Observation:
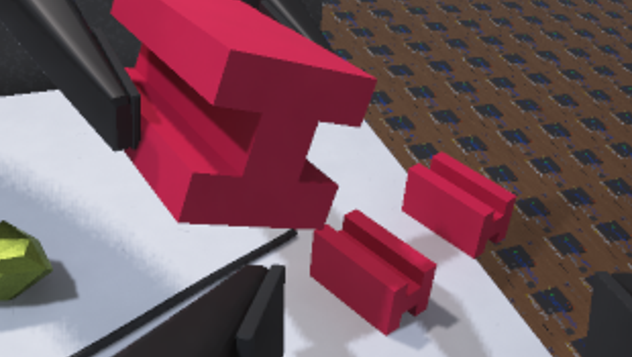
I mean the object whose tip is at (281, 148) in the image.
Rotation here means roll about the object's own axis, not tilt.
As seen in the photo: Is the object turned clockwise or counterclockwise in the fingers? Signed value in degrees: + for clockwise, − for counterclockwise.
20
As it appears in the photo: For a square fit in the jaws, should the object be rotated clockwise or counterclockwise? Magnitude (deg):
20 degrees counterclockwise
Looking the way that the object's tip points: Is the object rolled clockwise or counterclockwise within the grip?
counterclockwise
